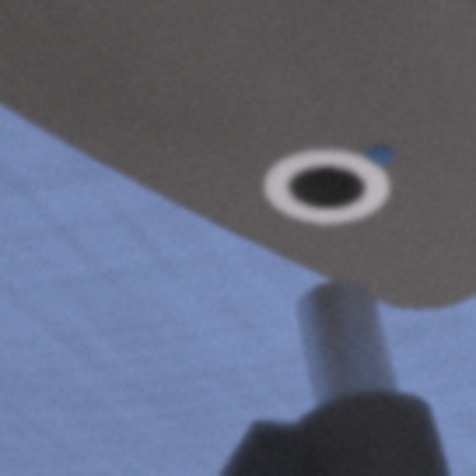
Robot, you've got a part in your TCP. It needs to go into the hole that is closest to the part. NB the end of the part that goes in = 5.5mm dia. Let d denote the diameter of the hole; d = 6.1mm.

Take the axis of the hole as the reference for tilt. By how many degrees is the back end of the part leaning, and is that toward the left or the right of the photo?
9°, toward the right.
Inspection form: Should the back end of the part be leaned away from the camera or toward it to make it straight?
The back end should be leaned 4° away from the camera.
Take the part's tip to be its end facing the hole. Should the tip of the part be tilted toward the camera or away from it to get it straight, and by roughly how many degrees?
Toward the camera, 4°
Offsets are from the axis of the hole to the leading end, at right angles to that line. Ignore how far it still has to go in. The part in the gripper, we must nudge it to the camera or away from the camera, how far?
Away from the camera, 2.4 mm.
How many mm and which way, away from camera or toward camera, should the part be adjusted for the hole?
2.4 mm away from the camera.
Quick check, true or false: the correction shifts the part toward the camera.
False
